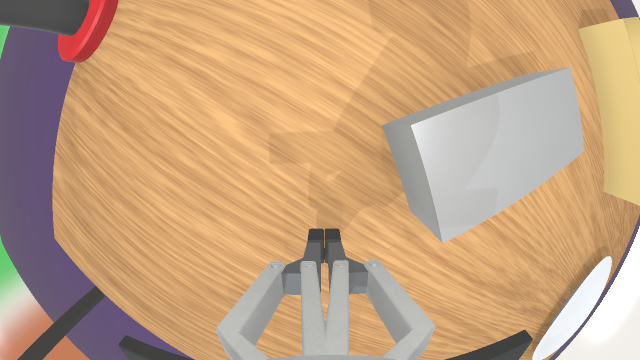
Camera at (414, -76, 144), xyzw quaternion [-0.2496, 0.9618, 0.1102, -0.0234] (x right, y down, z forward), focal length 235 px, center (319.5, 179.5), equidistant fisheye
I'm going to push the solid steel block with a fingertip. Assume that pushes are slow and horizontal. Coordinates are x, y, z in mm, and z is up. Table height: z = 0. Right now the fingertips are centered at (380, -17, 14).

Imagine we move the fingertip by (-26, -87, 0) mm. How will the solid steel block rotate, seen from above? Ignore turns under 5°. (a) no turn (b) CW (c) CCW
b

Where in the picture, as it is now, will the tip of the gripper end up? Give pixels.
(433, 138)
